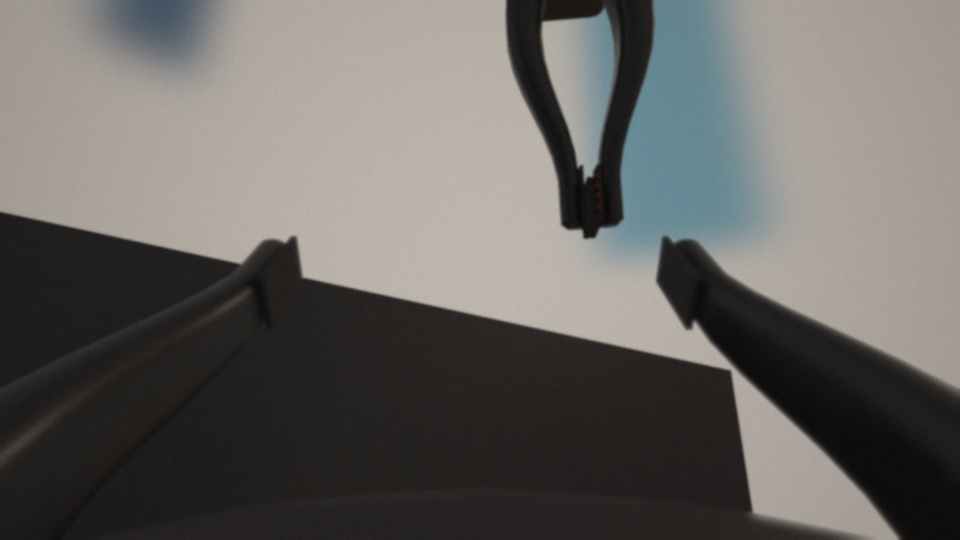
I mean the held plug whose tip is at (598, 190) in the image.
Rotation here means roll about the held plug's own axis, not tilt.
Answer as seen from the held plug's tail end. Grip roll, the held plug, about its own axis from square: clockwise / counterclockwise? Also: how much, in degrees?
0.2 degrees counterclockwise
